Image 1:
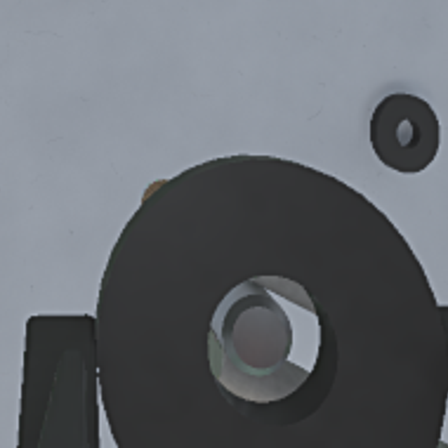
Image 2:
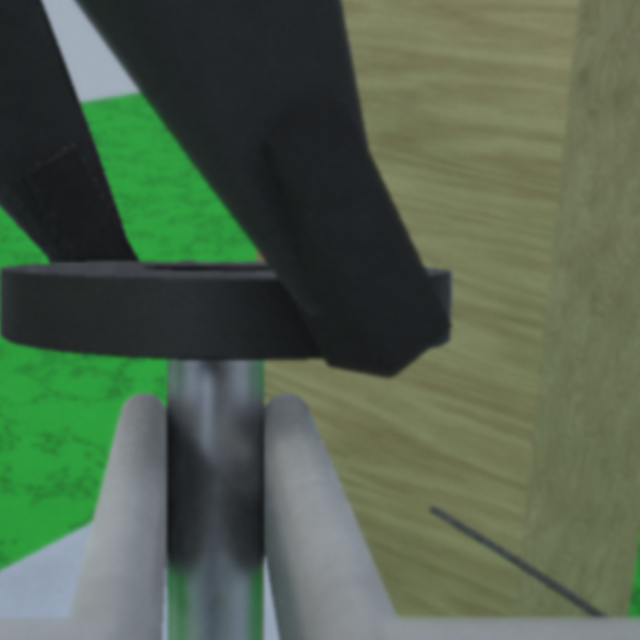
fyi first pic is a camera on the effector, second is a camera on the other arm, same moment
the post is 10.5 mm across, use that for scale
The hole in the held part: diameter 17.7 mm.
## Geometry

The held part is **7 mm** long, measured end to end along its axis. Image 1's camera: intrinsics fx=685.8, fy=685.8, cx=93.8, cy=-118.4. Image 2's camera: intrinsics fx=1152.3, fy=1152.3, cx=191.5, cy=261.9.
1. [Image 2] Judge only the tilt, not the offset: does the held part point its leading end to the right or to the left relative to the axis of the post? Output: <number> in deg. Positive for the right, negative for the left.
0
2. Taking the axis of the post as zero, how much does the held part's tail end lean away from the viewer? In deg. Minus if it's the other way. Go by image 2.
0
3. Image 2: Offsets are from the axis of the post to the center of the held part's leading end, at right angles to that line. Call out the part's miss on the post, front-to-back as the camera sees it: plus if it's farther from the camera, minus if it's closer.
+1 mm
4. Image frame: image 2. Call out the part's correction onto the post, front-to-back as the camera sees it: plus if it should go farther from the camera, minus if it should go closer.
-1 mm
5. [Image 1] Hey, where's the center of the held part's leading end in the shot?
(259,330)
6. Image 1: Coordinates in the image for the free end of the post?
(259,337)
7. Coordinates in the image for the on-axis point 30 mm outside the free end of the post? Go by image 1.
(334,441)
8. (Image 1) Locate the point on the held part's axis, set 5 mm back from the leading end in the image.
(268,343)
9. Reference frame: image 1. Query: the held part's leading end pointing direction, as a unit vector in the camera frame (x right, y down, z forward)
[-0.03, 0.28, 0.96]
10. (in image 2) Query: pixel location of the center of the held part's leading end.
(224,334)
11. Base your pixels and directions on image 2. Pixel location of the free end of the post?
(215,342)
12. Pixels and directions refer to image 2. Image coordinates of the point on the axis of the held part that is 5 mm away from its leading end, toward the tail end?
(224,288)
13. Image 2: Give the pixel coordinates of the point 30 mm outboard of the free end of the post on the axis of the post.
(215,60)
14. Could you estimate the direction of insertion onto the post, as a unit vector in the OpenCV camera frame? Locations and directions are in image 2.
[0.00, 1.00, 0.03]
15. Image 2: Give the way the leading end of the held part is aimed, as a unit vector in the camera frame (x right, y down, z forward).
[-0.01, 1.00, 0.03]
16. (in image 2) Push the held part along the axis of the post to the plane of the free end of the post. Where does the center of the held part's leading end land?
(224,341)
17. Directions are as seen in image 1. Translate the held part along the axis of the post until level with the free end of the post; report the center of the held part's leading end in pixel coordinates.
(257,328)
